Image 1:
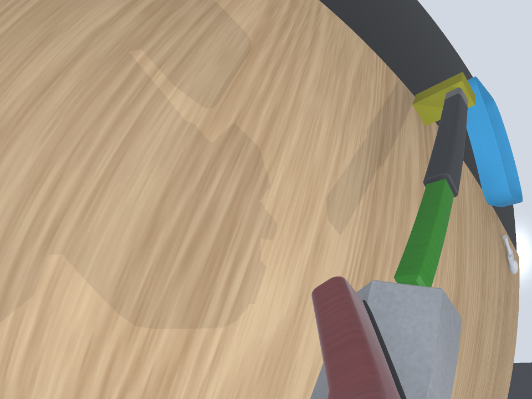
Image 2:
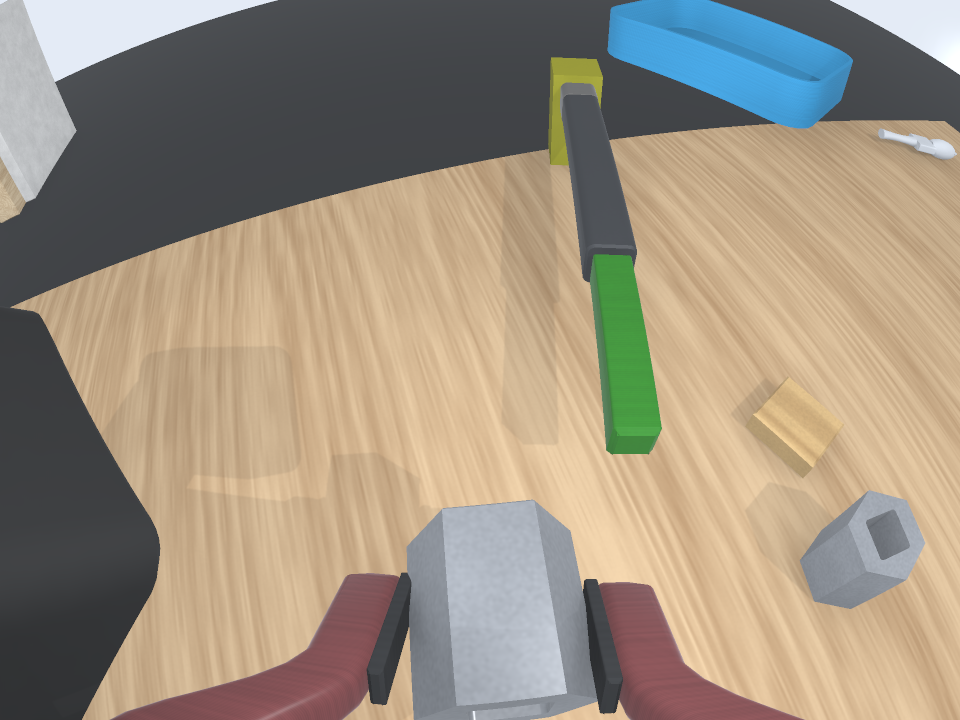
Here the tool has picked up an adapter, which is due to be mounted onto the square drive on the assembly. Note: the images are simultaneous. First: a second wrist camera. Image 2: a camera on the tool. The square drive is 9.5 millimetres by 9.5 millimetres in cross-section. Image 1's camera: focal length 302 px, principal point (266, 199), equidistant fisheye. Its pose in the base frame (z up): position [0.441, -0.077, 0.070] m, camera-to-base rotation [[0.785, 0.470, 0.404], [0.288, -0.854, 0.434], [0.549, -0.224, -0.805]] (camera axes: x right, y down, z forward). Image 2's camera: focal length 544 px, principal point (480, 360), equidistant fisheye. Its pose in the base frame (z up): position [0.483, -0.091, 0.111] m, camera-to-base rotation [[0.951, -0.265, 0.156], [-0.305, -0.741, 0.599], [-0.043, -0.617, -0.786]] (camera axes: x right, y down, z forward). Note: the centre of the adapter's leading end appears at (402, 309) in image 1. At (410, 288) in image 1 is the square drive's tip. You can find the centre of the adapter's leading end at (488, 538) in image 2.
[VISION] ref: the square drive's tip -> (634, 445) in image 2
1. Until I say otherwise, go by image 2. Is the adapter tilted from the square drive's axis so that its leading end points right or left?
left
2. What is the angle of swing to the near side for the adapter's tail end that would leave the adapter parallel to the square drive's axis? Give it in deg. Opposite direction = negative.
-6
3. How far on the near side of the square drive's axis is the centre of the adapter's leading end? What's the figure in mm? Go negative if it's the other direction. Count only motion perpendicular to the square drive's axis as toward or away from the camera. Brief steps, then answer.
Image 2: leading end at (488, 538), square drive at (634, 445)
Image 1: leading end at (402, 309), square drive at (410, 288)
Let g be the gap along the axis, d the offset away from image 2's camera, and s the offset to the right in image 2
s ≈ -23.6 mm
In image 2 it looks 10.6 mm out along the axis: 0.88 g + 0.47 d + 0.06 s = 10.6
In image 1 it looks 0.0 mm across the axis (right is positive): -0.73 d + 0.68 s = 0.0
Solving: g = 25.4 mm, d = -22.0 mm
Answer: 22.0
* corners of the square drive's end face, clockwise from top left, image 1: (395, 281), (416, 279), (426, 295), (405, 295)
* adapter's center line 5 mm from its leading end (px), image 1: (397, 335)
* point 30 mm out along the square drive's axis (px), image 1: (372, 375)
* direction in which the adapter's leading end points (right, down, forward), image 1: [0.38, -0.71, 0.60]
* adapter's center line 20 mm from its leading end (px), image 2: (505, 680)
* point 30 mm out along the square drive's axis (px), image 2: (646, 599)
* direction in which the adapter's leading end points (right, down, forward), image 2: [-0.09, -0.70, 0.71]
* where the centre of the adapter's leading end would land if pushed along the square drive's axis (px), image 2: (496, 385)
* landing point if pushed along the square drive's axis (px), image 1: (434, 215)
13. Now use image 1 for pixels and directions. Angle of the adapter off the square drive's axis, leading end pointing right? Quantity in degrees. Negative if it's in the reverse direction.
-11
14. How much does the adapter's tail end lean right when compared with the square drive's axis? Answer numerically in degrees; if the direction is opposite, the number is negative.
11
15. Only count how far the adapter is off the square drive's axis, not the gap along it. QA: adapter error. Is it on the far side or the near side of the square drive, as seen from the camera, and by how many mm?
Near side, 32.2 mm
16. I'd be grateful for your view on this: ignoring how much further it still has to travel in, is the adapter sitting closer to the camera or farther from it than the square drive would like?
closer
